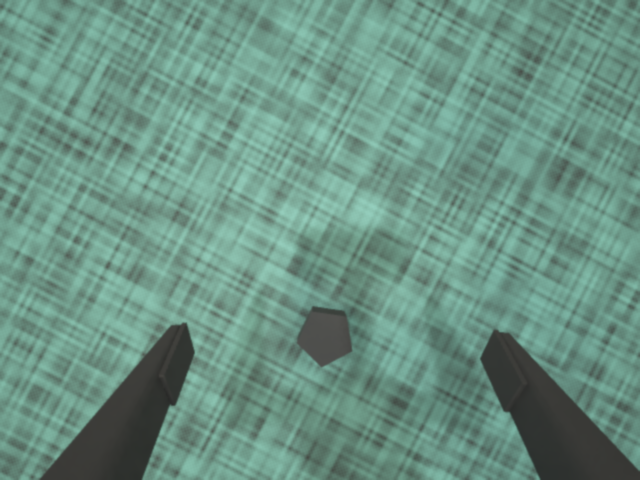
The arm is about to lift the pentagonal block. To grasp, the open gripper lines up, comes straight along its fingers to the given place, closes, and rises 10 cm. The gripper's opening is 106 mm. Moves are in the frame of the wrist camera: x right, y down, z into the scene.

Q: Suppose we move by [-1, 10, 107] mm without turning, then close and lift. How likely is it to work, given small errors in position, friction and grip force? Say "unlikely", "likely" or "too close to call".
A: likely
